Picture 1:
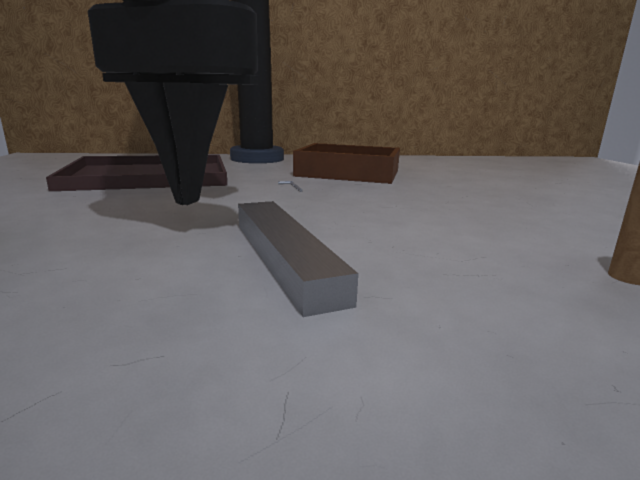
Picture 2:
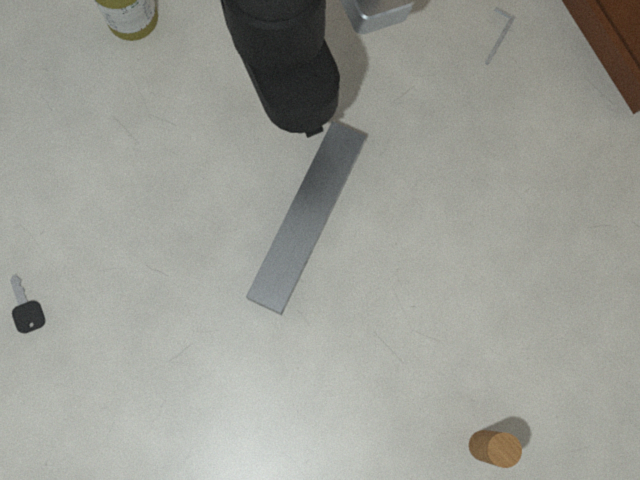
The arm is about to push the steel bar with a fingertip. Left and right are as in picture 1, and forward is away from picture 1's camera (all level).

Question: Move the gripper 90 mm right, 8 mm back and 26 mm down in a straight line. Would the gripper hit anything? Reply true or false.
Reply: true
